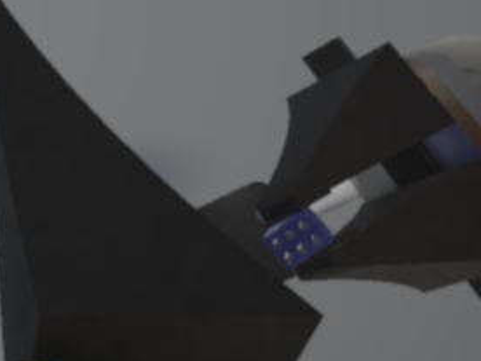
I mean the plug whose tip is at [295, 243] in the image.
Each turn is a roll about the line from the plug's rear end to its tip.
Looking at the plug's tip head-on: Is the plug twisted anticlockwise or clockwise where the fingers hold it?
anticlockwise
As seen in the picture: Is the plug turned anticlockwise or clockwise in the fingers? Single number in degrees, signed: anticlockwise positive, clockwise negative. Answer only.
+9
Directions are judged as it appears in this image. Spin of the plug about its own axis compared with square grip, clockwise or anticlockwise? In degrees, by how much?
anticlockwise, 9°
